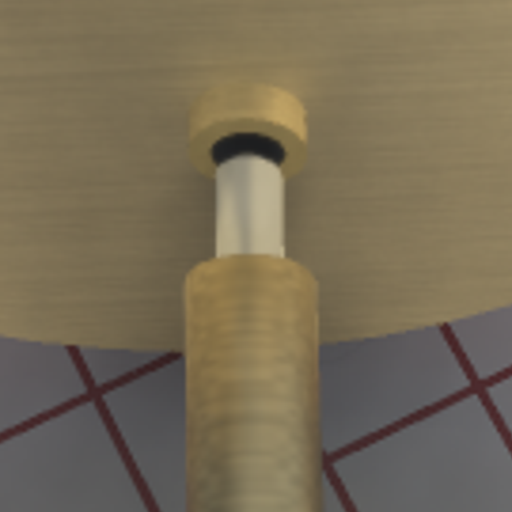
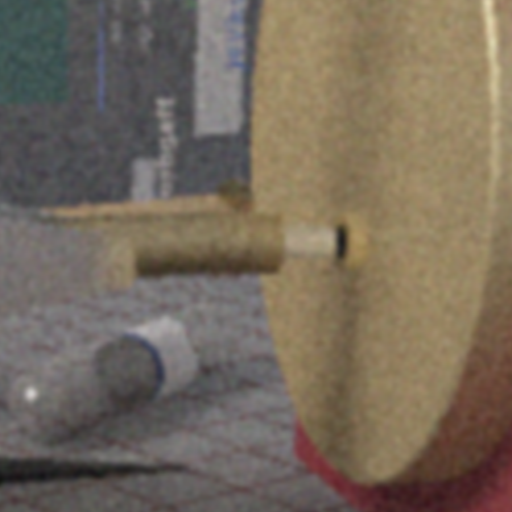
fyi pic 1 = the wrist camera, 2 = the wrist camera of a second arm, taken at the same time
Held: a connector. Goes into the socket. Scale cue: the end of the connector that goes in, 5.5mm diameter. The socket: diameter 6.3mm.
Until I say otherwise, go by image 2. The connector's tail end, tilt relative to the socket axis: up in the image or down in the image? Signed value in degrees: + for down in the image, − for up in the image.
0
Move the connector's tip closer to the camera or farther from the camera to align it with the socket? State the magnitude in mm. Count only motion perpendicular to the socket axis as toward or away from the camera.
0.0 mm
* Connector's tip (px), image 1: [248, 167]
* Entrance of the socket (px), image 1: [248, 153]
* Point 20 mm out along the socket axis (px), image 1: [252, 373]
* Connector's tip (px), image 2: [333, 241]
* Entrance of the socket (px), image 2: [340, 242]
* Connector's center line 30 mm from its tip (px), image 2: [170, 245]
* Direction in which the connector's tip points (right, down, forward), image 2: [0.95, -0.08, 0.29]
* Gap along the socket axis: 1.3 mm
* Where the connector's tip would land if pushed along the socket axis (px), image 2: [340, 241]
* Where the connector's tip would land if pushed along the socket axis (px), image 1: [248, 153]
